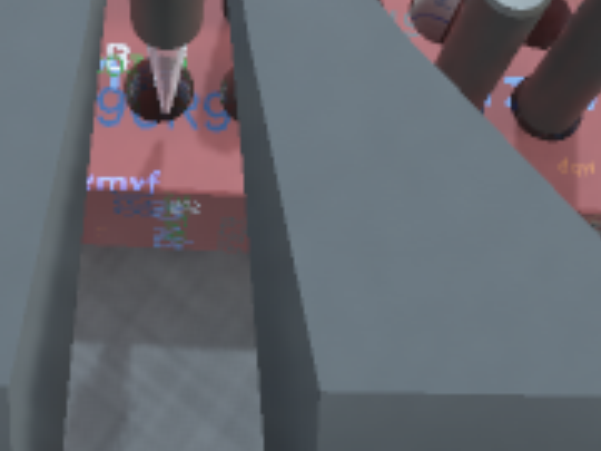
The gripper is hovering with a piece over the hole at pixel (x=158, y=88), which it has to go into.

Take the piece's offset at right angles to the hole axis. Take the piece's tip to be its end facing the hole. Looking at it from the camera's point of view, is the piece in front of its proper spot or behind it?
front

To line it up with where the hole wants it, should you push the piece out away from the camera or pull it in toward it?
Push out

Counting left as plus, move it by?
1.4 mm

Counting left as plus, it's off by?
-1.4 mm

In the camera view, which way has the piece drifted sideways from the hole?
To the right
